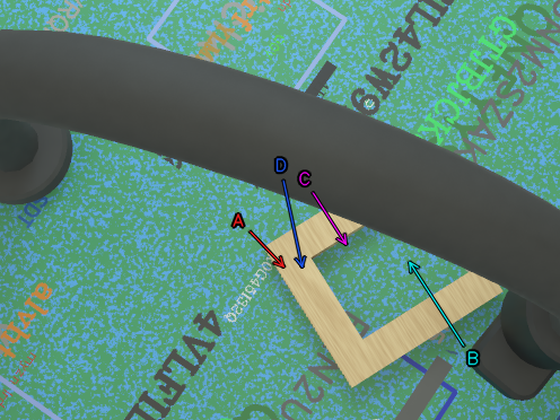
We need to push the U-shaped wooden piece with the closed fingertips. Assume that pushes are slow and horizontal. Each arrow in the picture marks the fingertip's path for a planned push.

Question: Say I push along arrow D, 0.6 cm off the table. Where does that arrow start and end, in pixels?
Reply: From (283, 180) to (302, 266)

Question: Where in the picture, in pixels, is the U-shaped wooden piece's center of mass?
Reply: (369, 278)

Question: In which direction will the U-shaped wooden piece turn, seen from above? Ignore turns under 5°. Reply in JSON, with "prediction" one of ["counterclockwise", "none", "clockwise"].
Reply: {"prediction": "counterclockwise"}
